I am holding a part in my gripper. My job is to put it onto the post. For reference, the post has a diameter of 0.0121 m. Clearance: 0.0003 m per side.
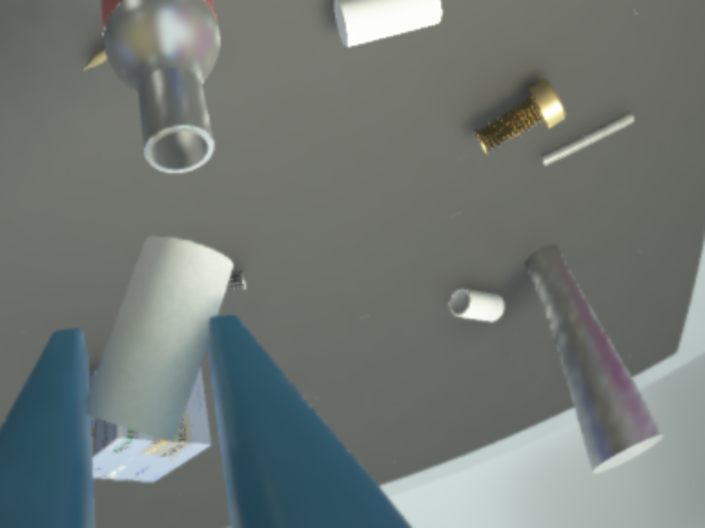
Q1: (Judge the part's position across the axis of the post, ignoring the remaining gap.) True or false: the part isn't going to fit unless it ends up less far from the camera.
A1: True
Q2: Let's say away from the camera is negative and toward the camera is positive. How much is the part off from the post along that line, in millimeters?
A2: -10.4 mm
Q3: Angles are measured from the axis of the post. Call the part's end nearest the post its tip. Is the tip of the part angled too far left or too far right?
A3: Too far right
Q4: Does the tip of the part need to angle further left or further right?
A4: Further left
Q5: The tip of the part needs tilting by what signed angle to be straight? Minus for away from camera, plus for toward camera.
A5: -18°
